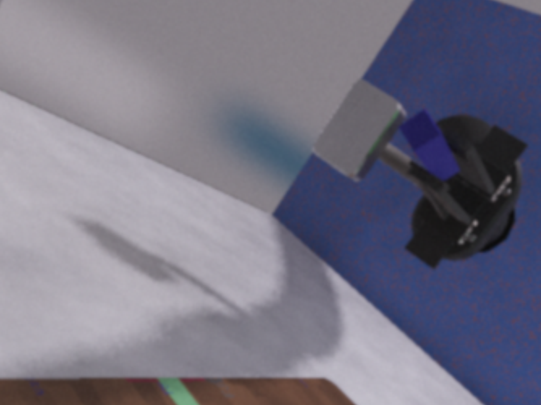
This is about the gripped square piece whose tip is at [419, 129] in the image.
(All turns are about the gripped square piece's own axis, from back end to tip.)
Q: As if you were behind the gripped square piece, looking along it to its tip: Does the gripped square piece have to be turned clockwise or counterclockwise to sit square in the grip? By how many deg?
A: Clockwise, 23°

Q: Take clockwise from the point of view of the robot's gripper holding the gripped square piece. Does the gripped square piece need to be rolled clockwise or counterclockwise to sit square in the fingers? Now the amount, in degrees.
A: Clockwise, 23°

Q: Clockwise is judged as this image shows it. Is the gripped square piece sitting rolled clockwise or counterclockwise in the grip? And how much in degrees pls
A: Clockwise, 23°

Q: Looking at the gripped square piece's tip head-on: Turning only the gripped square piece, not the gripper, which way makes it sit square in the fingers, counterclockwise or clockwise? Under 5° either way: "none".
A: Counterclockwise
